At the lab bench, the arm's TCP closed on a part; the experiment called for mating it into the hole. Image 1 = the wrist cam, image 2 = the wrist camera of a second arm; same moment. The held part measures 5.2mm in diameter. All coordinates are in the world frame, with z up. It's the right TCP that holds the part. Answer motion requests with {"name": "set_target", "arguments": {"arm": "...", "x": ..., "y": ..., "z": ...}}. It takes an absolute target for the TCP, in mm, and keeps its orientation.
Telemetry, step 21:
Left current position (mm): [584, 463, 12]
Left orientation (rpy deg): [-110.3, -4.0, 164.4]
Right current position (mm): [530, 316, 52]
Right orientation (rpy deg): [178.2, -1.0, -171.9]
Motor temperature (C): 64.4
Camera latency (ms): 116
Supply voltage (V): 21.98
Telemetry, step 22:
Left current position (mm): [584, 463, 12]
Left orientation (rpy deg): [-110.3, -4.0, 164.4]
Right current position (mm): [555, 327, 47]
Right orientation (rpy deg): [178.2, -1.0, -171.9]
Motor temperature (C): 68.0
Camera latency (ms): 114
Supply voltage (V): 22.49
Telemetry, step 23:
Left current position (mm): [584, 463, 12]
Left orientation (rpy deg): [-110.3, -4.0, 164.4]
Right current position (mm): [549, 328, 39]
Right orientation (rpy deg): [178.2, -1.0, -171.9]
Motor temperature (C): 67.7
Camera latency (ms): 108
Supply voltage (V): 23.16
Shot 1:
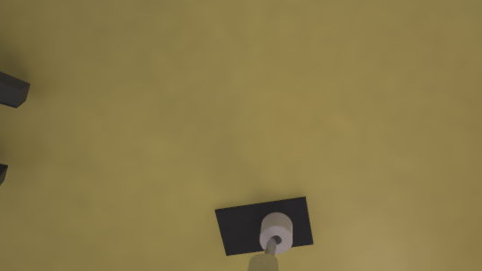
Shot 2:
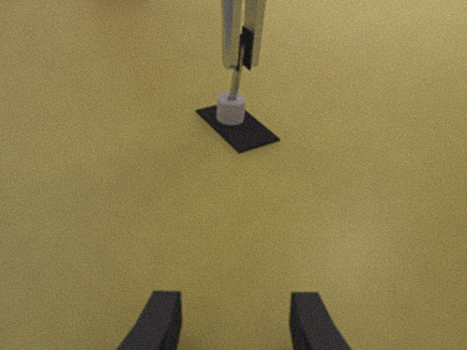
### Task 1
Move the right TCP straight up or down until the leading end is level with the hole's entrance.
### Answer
{"name": "set_target", "arguments": {"arm": "right", "x": 549, "y": 328, "z": 39}}

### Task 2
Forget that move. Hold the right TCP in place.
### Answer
{"name": "set_target", "arguments": {"arm": "right", "x": 549, "y": 328, "z": 39}}

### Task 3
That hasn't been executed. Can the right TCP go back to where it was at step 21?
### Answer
{"name": "set_target", "arguments": {"arm": "right", "x": 530, "y": 316, "z": 52}}
